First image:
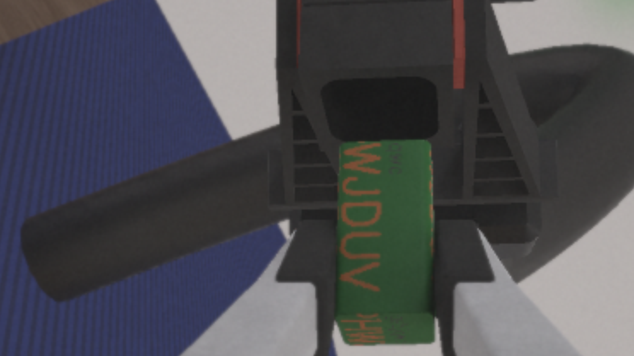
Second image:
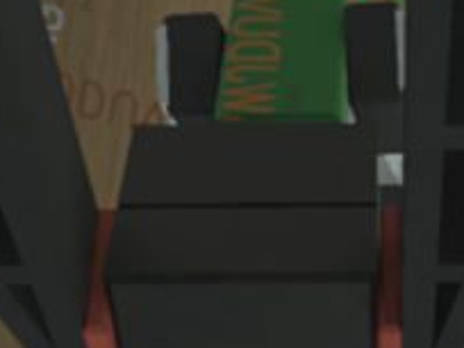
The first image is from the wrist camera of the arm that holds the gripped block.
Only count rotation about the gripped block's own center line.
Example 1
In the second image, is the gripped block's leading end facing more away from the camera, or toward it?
toward
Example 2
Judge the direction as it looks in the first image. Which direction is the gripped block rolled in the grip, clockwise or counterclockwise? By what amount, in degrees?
4° counterclockwise
